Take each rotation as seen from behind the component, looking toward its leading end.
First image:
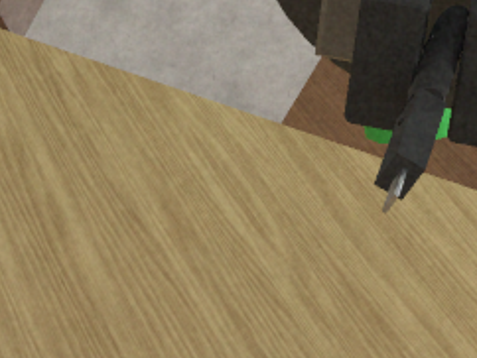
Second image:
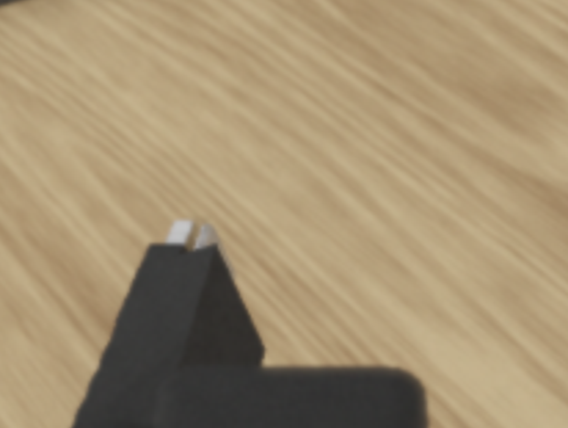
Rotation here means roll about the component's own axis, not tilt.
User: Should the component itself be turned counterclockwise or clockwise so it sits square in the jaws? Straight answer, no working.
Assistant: Clockwise
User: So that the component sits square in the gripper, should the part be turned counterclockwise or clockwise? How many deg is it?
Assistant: Clockwise, 21.3 degrees
